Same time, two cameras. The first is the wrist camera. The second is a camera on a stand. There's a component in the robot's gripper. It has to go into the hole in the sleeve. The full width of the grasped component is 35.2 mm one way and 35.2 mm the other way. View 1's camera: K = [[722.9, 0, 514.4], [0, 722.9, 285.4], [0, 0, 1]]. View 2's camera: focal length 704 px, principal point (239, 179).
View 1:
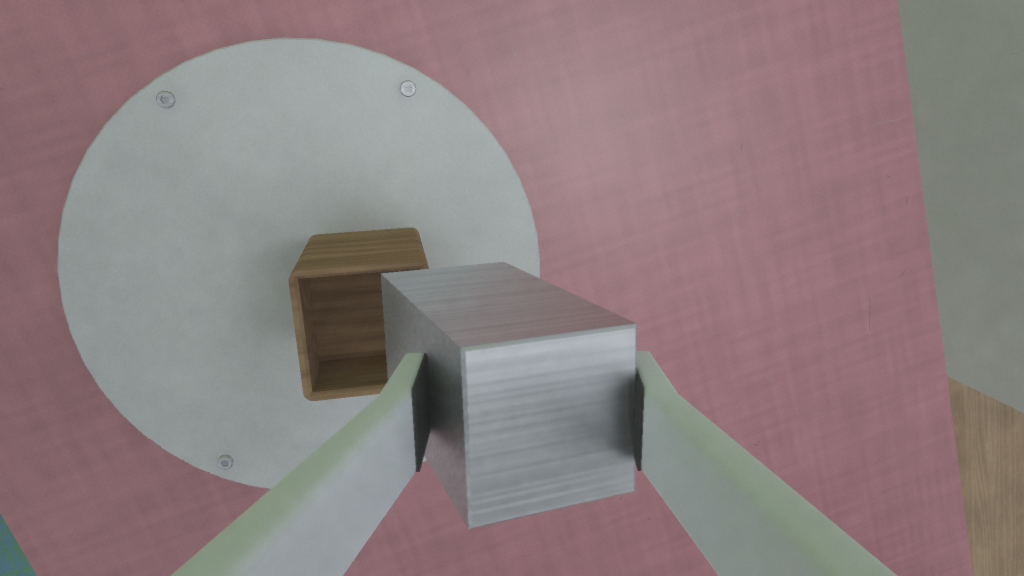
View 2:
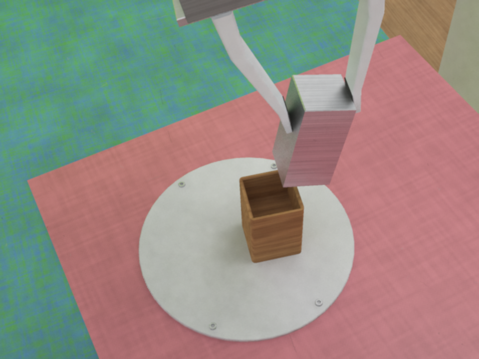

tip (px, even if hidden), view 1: (446, 328)
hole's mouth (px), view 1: (365, 331)
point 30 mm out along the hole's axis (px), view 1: (363, 366)
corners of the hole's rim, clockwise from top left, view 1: (297, 279), (420, 269), (429, 380), (312, 393)
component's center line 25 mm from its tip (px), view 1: (473, 352)
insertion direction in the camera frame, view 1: [-0.18, -0.24, 0.95]
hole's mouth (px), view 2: (271, 193)
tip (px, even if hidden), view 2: (300, 168)
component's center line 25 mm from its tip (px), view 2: (307, 144)
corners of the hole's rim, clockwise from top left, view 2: (242, 179), (288, 170), (300, 207), (253, 217)
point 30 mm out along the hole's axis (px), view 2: (271, 168)
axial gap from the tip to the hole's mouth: 17.5 mm
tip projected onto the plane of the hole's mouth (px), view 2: (299, 182)
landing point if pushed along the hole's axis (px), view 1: (441, 311)

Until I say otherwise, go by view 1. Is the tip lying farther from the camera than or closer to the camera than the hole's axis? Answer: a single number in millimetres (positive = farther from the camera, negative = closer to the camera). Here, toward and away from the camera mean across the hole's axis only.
-4.0

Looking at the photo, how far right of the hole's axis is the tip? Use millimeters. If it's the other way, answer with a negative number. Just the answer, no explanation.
23.2

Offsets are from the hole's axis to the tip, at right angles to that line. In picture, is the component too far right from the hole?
Yes

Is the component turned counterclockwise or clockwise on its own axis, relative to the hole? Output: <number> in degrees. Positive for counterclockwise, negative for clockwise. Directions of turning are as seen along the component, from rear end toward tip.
-2

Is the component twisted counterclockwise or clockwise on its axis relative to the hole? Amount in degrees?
2 degrees clockwise

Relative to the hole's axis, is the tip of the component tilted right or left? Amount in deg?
11 degrees left

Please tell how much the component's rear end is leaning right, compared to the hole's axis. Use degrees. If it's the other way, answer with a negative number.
11

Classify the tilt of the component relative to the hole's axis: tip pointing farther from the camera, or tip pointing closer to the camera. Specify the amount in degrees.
2 degrees farther

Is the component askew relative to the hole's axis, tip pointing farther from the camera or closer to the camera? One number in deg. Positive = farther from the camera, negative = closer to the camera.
2

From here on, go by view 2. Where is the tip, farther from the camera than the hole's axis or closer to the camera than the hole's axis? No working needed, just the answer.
farther

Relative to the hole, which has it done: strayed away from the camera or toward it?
away

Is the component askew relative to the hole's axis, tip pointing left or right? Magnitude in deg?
10 degrees left
